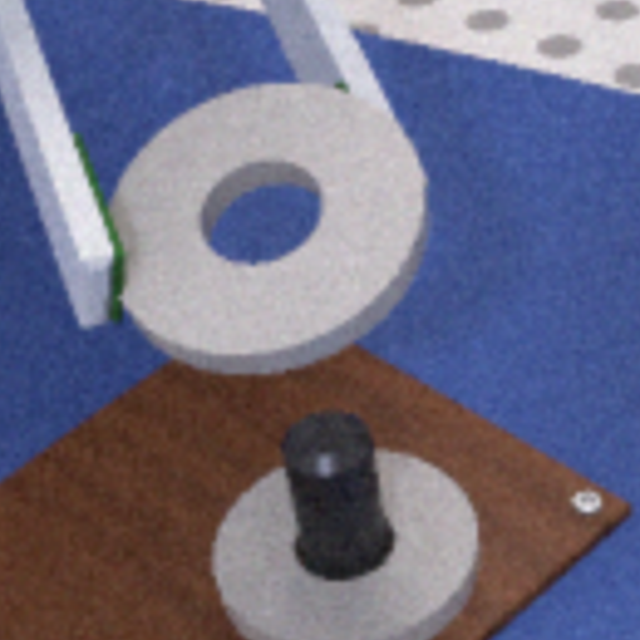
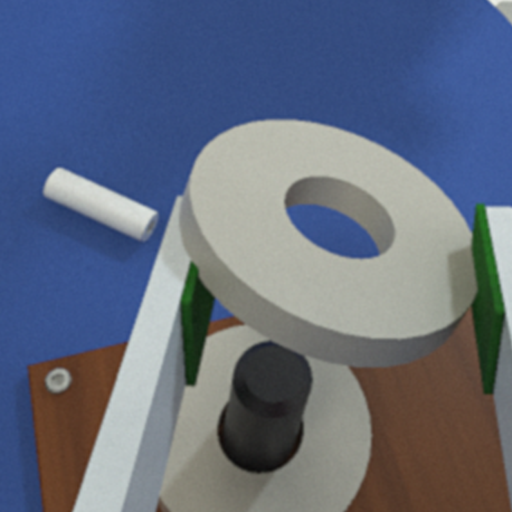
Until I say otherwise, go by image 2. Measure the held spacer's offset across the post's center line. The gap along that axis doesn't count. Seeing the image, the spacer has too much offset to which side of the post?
The right
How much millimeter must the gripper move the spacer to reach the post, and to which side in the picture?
3 mm to the left
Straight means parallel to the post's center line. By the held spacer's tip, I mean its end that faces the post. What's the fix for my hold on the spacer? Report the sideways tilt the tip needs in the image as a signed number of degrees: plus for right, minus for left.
9°
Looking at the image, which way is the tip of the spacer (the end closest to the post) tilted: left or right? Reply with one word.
left
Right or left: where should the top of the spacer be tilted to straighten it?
left
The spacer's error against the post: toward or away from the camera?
Away
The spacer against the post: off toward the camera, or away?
away
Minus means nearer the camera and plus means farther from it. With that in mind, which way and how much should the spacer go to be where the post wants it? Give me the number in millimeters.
-2 mm
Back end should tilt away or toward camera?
toward
